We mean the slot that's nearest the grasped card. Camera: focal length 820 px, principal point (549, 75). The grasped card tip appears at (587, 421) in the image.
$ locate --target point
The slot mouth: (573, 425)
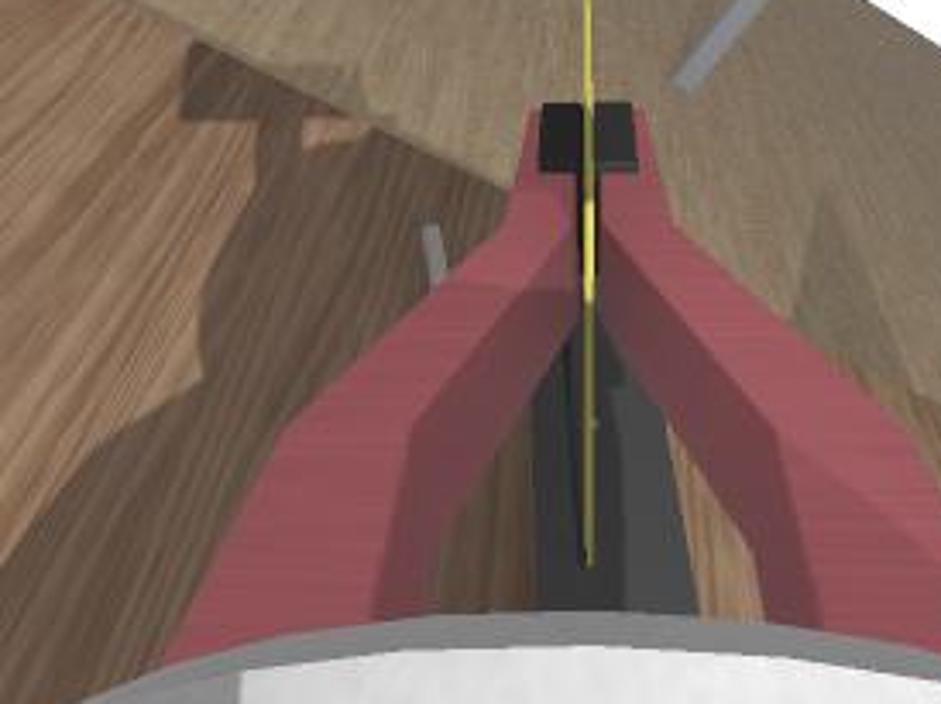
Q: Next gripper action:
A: Twist the grasped card 4° anticlockwise, as seen from its rear end. Shift the grasped card 3 mm to the left and 5 mm away from the viewer. Then push it straight in.
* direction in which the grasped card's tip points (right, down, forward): [0.03, 0.83, 0.56]
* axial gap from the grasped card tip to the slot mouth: 10 mm
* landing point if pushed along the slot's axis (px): (588, 450)
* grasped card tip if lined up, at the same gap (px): (572, 397)
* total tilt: 1°
